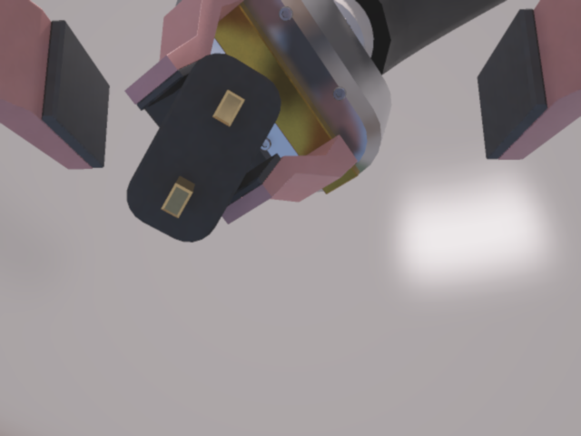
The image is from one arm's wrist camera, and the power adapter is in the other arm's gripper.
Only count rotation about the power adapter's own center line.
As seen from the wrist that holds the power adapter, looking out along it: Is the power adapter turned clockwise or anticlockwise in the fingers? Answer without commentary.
clockwise
